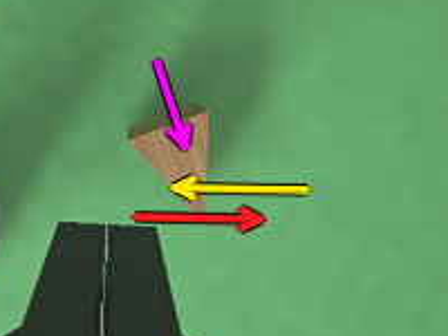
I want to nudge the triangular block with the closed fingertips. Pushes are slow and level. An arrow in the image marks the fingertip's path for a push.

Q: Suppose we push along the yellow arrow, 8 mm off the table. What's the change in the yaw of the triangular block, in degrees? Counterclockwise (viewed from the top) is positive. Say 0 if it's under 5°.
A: -52
